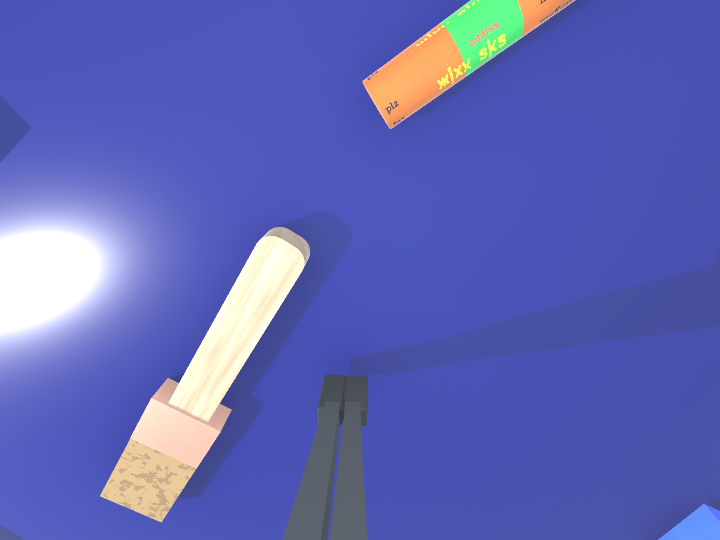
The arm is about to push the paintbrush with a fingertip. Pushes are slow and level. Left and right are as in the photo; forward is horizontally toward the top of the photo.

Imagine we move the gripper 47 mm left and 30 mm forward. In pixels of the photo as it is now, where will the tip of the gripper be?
[222, 314]

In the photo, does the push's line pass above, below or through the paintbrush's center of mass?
Above it

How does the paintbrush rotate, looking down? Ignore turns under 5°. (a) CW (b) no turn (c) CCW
c

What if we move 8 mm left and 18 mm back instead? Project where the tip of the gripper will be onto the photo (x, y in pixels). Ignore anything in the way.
[328, 417]

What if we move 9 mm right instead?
[368, 382]
